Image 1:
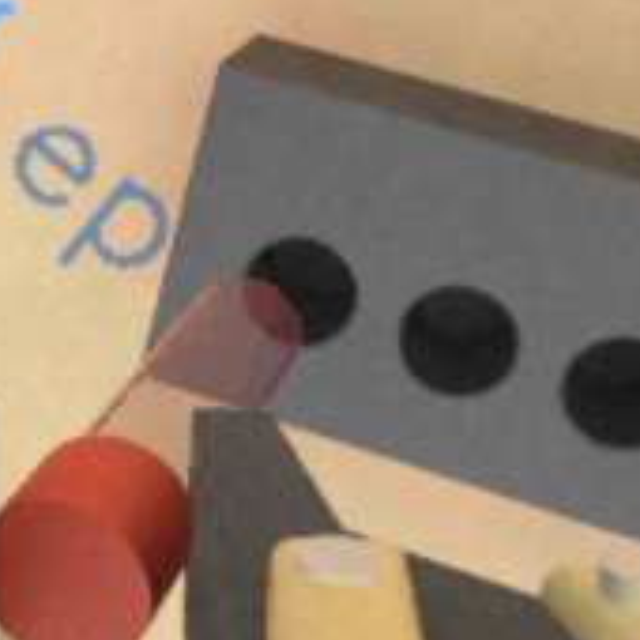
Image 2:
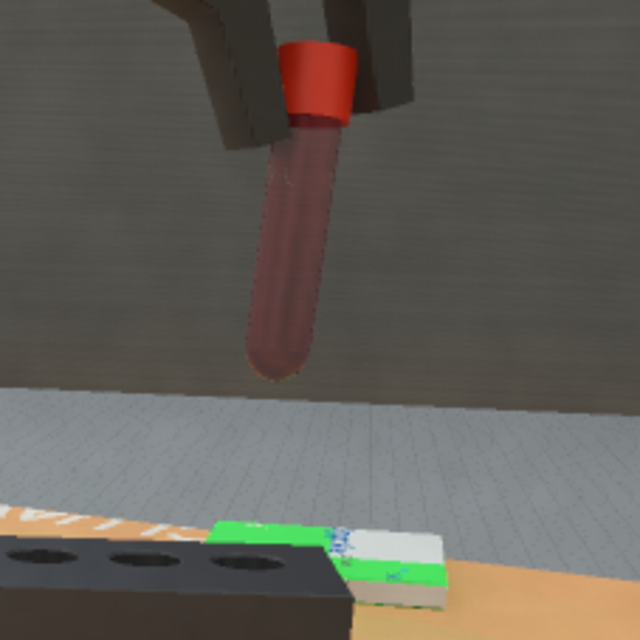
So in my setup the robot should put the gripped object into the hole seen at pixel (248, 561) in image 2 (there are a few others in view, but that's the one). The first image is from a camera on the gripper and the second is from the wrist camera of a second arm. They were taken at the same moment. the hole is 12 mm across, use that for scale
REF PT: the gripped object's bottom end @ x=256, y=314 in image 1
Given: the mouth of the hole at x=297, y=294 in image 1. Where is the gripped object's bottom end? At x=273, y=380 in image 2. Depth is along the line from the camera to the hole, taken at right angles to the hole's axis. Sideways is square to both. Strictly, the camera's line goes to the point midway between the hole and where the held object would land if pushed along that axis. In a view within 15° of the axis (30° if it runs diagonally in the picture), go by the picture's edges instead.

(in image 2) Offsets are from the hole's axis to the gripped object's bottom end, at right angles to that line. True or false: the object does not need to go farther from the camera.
False

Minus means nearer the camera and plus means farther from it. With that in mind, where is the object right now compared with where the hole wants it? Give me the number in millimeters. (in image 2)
-6.9 mm

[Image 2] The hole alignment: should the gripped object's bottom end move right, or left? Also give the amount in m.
left, 0.0018 m

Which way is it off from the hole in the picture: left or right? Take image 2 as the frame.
Right

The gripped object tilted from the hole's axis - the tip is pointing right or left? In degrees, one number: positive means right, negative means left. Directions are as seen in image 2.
-3

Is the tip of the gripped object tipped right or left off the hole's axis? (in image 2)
left

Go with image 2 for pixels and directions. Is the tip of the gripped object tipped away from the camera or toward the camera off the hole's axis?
toward

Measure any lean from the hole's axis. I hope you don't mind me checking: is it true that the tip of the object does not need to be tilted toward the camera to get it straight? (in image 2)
Yes
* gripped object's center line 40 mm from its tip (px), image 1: x=97, y=534
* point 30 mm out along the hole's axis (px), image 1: x=247, y=388
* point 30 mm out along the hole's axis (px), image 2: x=262, y=376
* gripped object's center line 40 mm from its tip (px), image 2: x=311, y=100
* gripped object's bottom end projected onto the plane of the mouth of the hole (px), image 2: x=258, y=571
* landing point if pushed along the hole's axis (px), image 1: x=305, y=230

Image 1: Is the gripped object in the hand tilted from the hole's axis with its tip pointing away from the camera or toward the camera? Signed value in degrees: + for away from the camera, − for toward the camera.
-7
